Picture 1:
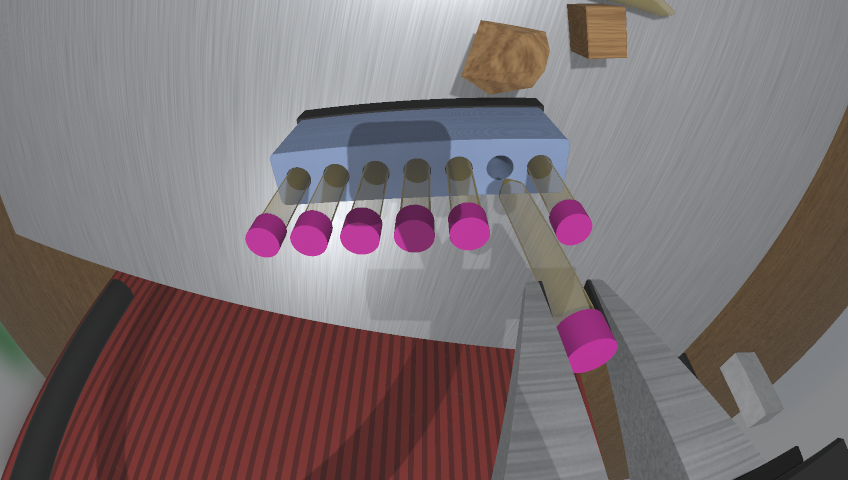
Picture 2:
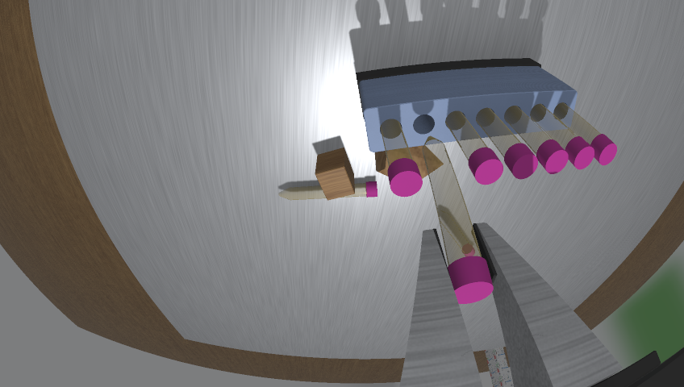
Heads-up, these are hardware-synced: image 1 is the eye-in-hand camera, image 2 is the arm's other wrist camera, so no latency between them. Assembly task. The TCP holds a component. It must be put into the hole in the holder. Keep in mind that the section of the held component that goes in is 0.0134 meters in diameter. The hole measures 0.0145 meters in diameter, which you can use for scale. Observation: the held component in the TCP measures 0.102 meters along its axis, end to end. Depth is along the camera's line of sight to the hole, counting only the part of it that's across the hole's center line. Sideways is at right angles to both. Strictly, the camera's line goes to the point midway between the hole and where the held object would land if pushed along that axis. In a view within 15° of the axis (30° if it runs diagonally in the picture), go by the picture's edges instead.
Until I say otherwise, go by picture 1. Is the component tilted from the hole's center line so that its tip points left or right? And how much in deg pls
left, 4°
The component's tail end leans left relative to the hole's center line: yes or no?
no
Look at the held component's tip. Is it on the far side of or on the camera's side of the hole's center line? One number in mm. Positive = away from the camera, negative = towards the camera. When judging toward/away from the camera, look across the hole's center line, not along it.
-0.8
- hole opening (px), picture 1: [500, 167]
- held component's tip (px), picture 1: [506, 181]
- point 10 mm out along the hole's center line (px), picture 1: [503, 176]
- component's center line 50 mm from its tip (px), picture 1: [539, 243]
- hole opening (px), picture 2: [423, 124]
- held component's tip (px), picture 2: [430, 138]
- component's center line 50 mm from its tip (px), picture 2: [447, 194]
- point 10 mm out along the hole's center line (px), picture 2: [427, 131]
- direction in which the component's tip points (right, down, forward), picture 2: [0.06, -0.66, 0.75]
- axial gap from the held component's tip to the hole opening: 16.4 mm
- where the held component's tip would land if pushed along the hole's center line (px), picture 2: [423, 125]
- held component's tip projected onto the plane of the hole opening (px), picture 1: [500, 166]
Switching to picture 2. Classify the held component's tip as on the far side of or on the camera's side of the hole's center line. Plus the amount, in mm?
far side, 0.8 mm
